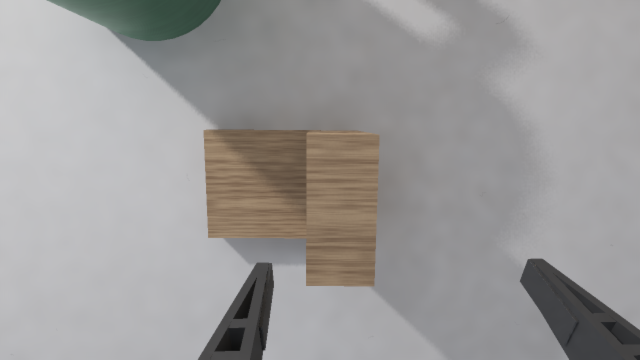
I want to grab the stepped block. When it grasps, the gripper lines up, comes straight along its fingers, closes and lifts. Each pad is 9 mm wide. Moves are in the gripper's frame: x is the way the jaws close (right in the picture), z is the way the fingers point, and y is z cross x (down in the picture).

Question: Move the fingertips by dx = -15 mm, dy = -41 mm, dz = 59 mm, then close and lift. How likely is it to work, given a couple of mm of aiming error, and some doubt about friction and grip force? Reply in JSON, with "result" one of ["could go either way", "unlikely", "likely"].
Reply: {"result": "unlikely"}

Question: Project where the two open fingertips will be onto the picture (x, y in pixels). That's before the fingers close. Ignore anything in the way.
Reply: [243, 86] and [436, 84]

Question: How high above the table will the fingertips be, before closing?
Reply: 48 mm

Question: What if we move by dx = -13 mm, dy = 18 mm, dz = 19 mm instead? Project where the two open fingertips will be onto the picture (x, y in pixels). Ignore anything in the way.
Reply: [247, 273] and [450, 270]

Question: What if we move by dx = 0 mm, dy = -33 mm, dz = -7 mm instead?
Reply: [260, 188] and [576, 184]

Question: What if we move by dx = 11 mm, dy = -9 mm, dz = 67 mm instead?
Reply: [311, 152] and [476, 150]
